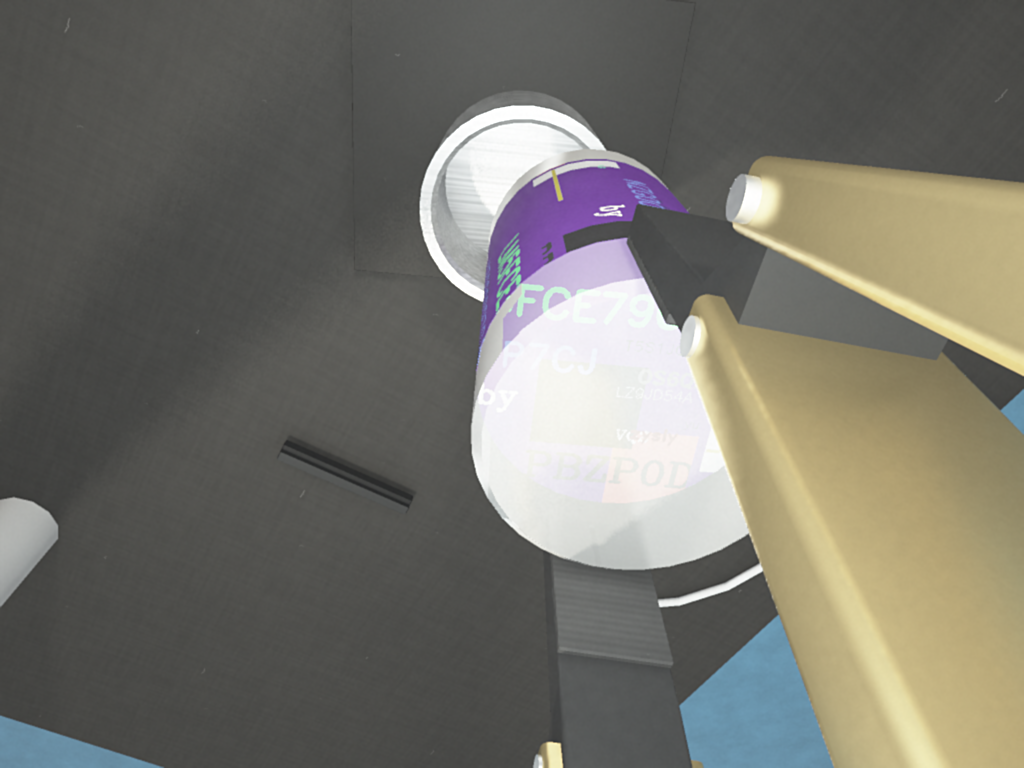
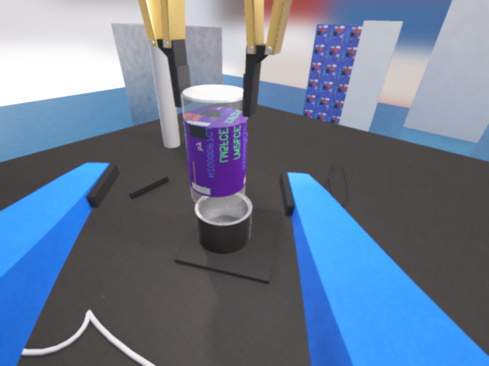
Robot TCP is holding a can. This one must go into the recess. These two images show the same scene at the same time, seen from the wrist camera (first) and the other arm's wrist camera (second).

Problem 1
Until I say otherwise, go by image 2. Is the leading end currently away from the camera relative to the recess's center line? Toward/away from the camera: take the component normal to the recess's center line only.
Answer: No
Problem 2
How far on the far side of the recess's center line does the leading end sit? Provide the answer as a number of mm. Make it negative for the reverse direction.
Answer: -19.8
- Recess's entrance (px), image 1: x=521, y=214
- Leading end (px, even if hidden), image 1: x=584, y=246
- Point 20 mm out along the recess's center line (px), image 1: x=522, y=229
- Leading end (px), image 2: x=218, y=193
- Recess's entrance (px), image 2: x=223, y=205
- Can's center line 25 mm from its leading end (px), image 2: x=217, y=176
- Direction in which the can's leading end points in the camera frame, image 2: [-0.03, 0.84, 0.54]
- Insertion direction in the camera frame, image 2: [-0.03, 0.84, 0.54]
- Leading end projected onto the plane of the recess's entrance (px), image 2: x=219, y=215
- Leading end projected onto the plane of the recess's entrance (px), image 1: x=575, y=218
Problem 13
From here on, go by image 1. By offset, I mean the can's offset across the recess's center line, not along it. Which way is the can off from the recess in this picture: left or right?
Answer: right
